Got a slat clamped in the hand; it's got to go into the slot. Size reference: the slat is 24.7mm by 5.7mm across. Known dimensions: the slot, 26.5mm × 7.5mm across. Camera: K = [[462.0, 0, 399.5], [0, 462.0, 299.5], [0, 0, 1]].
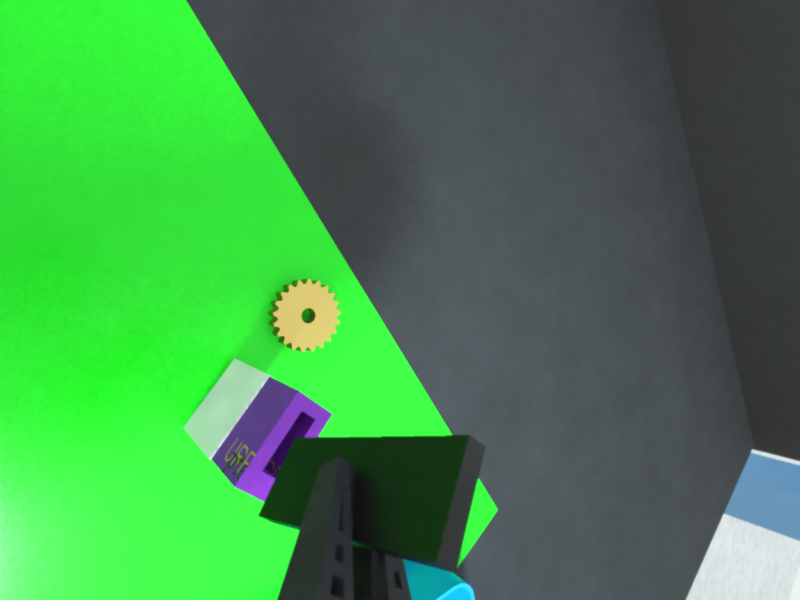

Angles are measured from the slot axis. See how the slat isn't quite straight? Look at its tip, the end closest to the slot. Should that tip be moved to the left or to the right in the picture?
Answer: Right
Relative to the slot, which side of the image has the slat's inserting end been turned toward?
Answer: Left
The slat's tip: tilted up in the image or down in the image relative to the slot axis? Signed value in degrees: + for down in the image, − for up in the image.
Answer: 15
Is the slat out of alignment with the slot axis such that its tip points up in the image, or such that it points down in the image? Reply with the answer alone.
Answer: down
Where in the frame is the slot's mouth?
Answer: (289, 444)
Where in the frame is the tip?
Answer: (284, 478)
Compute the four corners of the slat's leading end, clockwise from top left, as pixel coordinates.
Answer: (294, 437), (308, 445), (272, 523), (257, 515)
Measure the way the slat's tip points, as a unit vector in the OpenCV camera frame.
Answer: [-0.65, 0.22, 0.72]
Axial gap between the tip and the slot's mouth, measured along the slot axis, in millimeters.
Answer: 35.6 mm
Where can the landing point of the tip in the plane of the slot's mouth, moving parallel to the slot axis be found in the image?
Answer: (247, 444)
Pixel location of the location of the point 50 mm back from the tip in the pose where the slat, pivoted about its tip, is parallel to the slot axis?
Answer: (370, 557)
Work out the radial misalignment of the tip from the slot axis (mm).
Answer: 17.2 mm
